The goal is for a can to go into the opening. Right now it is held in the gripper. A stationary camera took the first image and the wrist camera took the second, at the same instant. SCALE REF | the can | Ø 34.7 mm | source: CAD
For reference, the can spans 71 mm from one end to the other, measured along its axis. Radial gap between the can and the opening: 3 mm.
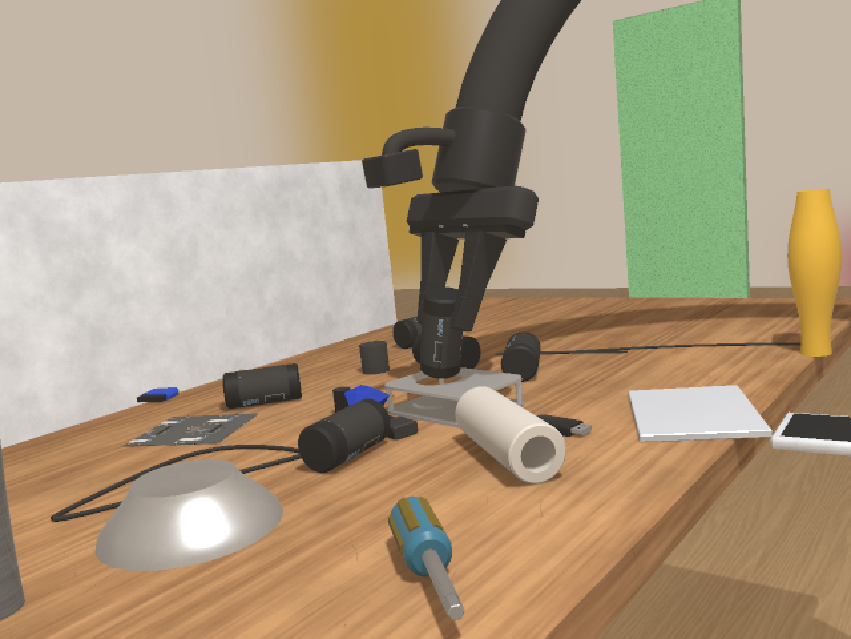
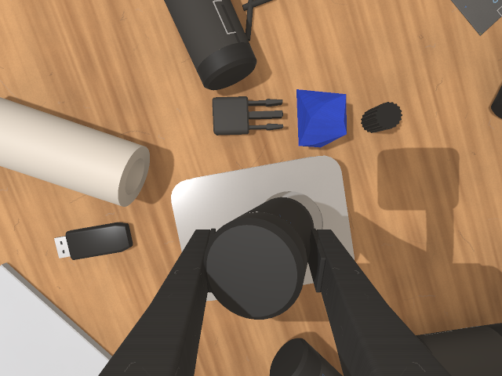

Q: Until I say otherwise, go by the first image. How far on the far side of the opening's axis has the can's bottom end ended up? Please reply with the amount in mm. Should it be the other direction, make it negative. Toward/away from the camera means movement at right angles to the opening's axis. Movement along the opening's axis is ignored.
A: -4.1

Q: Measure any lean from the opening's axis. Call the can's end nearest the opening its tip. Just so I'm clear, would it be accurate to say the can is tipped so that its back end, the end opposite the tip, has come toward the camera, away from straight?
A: Yes

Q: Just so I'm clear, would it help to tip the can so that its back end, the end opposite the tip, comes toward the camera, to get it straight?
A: No

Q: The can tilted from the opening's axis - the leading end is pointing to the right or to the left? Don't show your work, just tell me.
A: left

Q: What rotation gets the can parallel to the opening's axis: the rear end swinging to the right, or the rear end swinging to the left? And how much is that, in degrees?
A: 8° left
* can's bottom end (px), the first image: (440, 370)
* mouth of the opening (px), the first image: (438, 378)
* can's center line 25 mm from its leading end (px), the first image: (441, 344)
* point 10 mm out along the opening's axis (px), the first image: (437, 367)
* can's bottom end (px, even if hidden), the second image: (283, 227)
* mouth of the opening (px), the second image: (289, 225)
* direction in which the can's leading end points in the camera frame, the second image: [0.26, -0.08, 0.96]
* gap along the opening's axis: 8.2 mm
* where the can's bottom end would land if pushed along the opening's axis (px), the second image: (281, 224)
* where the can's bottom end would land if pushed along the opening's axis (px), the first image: (441, 379)
